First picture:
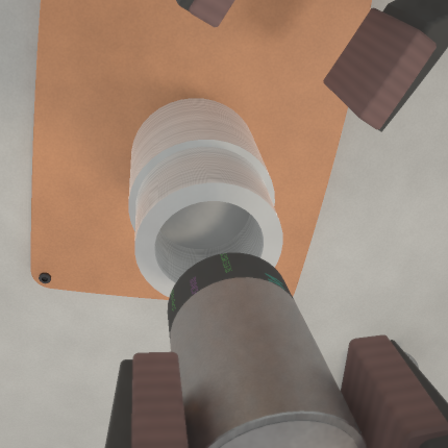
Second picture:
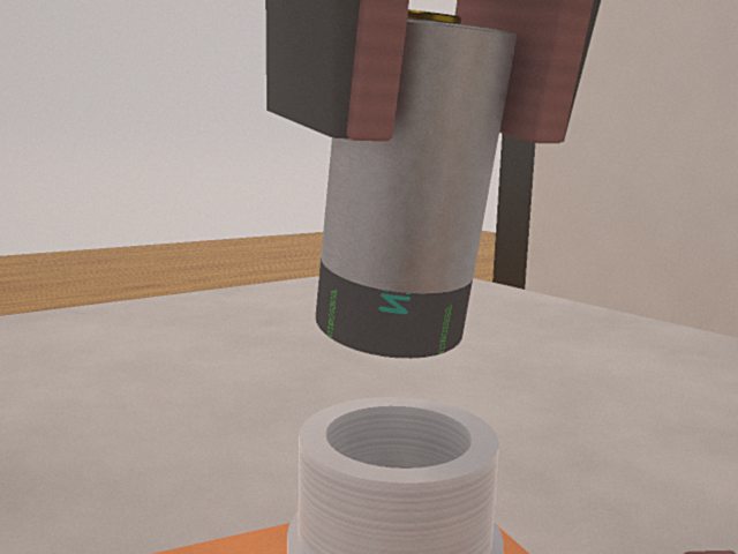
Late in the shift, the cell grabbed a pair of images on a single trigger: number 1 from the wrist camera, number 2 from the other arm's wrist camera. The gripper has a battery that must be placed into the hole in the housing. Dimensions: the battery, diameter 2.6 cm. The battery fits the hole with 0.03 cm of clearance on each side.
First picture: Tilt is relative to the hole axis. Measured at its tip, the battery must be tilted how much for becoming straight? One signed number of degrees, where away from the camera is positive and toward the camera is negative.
-10°

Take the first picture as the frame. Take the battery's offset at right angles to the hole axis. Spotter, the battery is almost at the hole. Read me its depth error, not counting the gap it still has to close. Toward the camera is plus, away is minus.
-1.5 mm

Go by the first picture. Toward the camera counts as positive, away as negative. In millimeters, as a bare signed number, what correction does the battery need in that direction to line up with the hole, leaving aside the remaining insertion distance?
1.5

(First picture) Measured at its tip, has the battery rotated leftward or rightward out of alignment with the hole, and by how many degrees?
Leftward, 3°

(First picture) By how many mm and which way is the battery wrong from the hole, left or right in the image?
1.9 mm right

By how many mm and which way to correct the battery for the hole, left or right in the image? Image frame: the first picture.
1.9 mm left

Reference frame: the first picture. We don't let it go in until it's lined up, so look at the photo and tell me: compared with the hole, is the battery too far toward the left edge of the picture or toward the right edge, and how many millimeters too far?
Toward the right edge, 1.9 mm
